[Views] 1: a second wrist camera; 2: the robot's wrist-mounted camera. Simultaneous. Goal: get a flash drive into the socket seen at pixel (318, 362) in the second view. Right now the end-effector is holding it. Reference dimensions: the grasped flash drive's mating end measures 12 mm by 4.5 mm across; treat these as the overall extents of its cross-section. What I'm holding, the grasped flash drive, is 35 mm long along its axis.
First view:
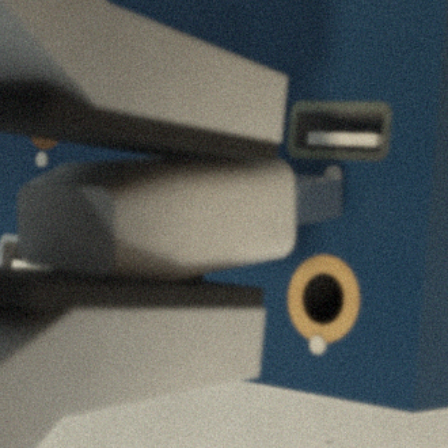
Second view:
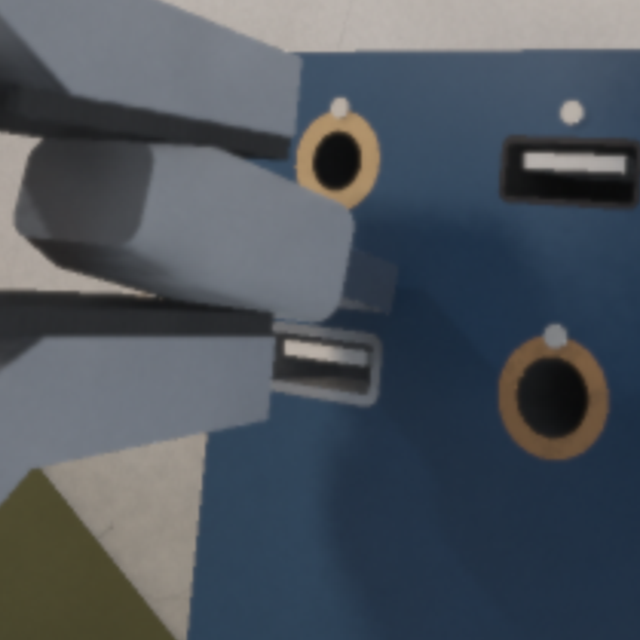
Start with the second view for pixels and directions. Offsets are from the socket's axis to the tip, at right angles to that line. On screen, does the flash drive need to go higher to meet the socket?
No

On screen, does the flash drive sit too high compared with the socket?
Yes

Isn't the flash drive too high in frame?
Yes

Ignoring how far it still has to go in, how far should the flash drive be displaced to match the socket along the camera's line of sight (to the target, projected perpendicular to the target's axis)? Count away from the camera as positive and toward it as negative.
+3.9 mm

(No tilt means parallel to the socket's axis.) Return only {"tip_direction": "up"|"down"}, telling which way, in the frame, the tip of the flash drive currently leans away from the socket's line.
{"tip_direction": "down"}
